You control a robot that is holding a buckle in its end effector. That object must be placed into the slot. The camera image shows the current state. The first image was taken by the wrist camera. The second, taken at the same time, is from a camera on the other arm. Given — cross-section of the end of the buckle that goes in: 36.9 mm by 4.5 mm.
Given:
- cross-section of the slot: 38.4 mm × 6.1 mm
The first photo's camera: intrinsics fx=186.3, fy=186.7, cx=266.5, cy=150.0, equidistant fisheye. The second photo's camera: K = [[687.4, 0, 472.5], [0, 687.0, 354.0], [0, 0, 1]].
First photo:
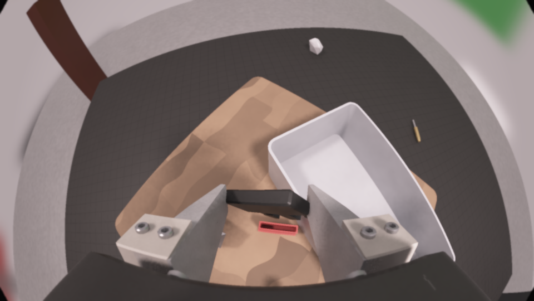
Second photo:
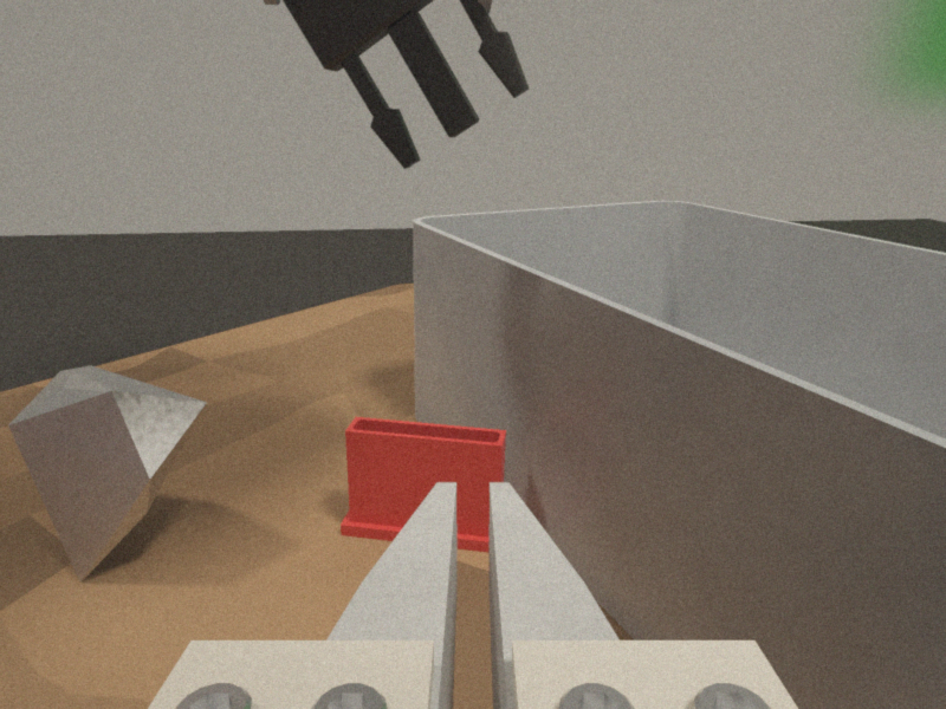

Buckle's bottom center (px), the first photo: (296,216)
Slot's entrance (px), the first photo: (278,227)
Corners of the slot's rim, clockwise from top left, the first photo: (260,222), (296,226), (296,232), (259,227)
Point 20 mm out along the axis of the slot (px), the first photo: (279,226)
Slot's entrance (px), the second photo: (426,430)
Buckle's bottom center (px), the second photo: (465,129)
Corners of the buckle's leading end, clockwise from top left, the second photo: (403,169), (527,88), (529,88), (408,167)
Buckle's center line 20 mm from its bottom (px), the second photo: (418,48)
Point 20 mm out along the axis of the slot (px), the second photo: (425,359)
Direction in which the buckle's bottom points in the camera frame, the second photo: [0.51, 0.84, 0.19]
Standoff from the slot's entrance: 75 mm
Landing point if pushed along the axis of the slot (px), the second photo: (460,425)
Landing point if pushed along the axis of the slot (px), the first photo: (286,224)

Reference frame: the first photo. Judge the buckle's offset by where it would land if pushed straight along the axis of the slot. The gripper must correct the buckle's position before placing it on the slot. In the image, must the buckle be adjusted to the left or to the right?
To the left

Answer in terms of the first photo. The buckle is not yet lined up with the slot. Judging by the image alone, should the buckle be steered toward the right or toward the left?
Toward the left

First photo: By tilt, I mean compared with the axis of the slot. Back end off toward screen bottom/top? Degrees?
Toward screen top, 6°

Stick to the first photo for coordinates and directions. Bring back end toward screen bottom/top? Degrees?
Toward screen bottom, 6°

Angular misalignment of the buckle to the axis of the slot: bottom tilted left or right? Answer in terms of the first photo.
Right

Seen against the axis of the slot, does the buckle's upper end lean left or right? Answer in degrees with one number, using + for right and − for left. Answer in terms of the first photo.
-32

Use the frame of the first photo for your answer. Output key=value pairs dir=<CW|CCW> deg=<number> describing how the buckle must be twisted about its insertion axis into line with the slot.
dir=CCW deg=2

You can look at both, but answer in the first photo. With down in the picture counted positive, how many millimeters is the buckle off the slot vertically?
-3 mm

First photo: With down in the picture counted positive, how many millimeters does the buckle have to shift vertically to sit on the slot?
3 mm

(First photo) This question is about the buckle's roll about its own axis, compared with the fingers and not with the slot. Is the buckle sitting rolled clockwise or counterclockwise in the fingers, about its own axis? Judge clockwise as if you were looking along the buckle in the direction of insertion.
Clockwise

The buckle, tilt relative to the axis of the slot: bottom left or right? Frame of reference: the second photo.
Right
